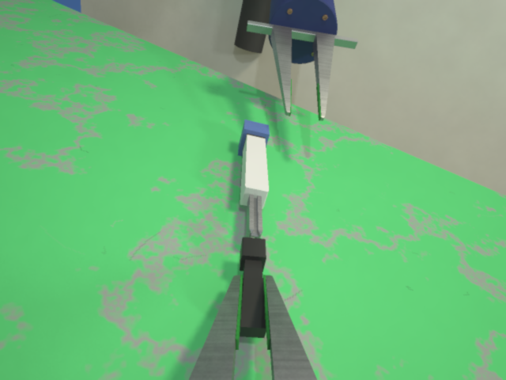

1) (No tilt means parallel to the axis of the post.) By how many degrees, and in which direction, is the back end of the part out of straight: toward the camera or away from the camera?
3.5°, away from the camera
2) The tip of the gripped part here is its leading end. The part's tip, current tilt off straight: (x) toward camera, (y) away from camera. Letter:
x
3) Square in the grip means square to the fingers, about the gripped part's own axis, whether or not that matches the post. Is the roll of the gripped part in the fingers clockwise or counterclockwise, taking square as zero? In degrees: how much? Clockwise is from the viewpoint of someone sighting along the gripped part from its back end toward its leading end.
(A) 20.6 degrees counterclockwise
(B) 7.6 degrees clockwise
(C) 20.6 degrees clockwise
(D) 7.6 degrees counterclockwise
B
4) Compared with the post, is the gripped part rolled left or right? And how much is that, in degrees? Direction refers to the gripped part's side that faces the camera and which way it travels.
Left, 6.3 degrees
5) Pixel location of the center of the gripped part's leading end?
(252, 245)
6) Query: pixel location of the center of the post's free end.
(254, 236)
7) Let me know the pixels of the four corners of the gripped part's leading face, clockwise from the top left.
(242, 236), (265, 238), (262, 253), (239, 251)
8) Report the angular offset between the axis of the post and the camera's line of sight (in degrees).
43.0 degrees
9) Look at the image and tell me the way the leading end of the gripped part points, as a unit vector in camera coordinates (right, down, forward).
[0.00, -0.62, 0.79]
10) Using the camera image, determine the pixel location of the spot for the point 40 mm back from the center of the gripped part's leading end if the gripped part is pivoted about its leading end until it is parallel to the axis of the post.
(252, 318)
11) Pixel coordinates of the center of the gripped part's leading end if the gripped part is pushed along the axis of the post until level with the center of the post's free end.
(252, 235)
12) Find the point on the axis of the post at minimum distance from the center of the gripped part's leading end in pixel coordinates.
(254, 246)
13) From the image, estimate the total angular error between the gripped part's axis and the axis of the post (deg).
3.5 degrees
